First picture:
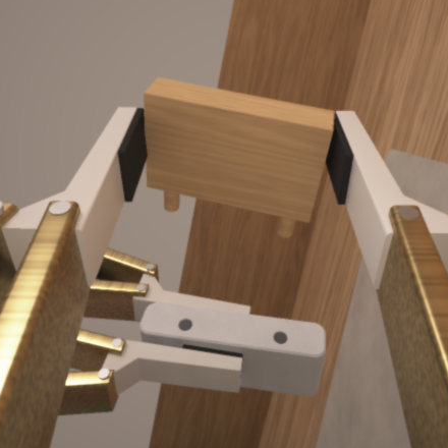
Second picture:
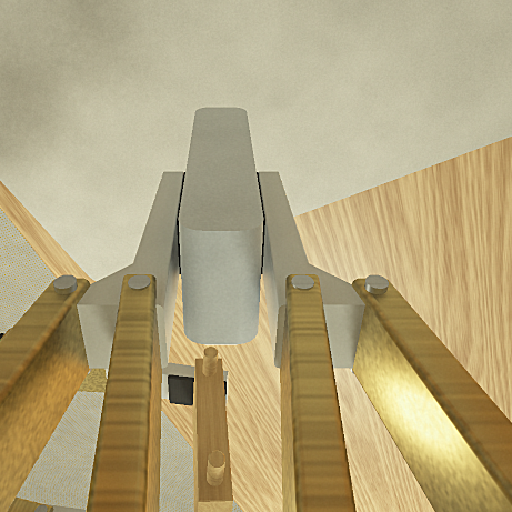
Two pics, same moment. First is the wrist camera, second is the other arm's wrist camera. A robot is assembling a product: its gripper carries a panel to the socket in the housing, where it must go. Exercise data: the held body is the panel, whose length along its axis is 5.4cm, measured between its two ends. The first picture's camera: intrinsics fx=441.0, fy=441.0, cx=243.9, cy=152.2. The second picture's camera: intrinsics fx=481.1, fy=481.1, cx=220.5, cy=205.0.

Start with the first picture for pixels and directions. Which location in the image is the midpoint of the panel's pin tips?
(227, 220)
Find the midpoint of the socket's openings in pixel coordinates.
(232, 330)
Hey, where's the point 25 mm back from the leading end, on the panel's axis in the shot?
(232, 170)
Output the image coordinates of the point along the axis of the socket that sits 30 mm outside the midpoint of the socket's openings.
(233, 287)
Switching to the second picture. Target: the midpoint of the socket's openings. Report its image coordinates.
(214, 245)
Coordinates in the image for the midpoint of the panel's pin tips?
(213, 399)
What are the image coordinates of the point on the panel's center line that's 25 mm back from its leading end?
(210, 436)
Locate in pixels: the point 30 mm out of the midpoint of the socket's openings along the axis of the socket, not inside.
(215, 317)
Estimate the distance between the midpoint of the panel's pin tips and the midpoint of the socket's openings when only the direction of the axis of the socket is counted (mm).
69
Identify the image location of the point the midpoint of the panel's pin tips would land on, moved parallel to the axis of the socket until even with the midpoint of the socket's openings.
(212, 249)
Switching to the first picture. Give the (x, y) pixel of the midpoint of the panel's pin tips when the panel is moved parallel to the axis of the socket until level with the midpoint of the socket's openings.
(227, 331)
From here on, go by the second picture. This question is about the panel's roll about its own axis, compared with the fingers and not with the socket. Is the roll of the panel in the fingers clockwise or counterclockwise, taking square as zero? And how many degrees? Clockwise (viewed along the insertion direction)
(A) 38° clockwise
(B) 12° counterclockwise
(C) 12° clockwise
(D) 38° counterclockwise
C
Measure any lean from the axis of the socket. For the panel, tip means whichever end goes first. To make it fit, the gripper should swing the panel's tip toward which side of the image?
Left
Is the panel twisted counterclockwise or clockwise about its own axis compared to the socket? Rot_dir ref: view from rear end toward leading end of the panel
clockwise
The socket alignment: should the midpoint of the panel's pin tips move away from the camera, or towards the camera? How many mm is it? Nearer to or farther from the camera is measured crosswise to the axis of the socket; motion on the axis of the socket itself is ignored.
3 mm away
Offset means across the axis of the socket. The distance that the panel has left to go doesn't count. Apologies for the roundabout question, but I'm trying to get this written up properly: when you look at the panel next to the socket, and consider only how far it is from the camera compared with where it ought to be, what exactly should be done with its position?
Move it farther from the camera
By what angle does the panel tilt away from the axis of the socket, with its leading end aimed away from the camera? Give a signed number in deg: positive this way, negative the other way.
-5
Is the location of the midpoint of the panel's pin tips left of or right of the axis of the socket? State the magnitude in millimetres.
1 mm left
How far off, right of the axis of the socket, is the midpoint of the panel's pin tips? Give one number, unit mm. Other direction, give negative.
-1
